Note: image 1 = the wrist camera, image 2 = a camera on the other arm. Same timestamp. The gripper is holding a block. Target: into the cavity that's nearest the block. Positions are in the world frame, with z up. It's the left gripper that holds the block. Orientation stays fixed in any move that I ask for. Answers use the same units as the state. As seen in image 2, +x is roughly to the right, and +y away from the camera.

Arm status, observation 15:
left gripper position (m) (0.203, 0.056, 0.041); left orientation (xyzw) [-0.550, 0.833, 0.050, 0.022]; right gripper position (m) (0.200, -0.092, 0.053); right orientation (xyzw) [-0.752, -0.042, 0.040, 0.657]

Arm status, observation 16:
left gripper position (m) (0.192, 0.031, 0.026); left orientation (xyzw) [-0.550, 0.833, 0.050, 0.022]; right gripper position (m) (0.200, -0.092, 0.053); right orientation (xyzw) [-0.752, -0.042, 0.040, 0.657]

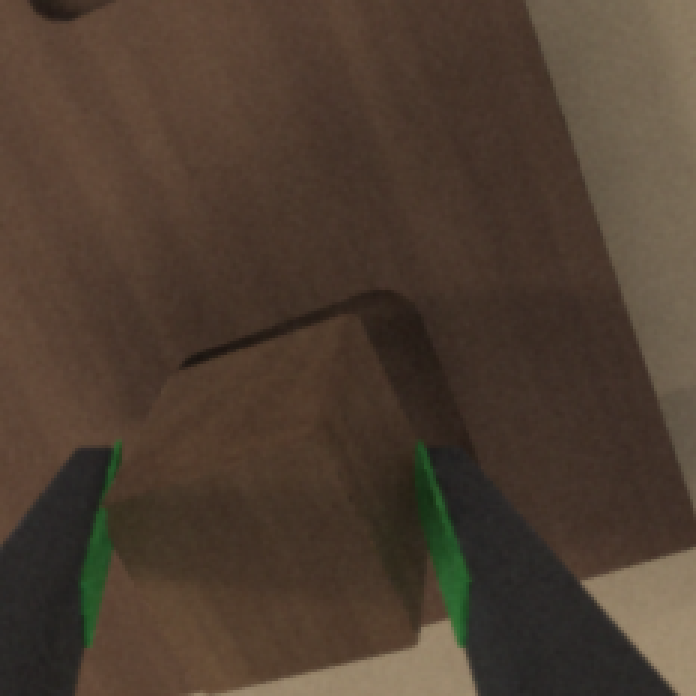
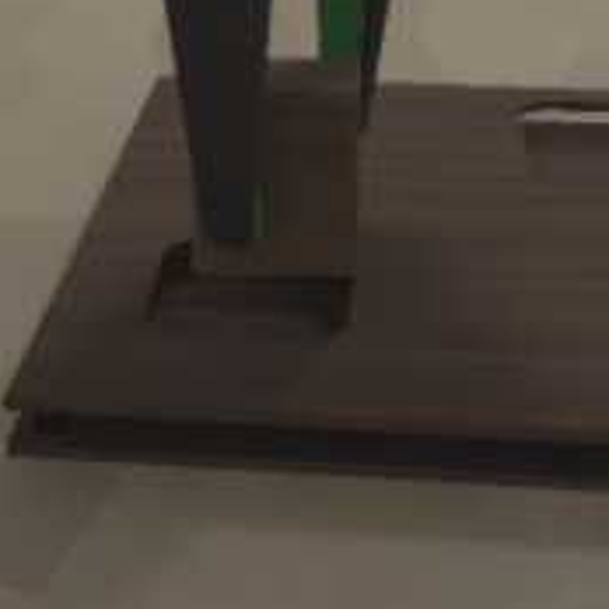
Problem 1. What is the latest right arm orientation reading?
[-0.752, -0.042, 0.040, 0.657]
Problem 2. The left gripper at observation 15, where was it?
(0.203, 0.056, 0.041)
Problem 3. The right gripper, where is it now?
(0.200, -0.092, 0.053)
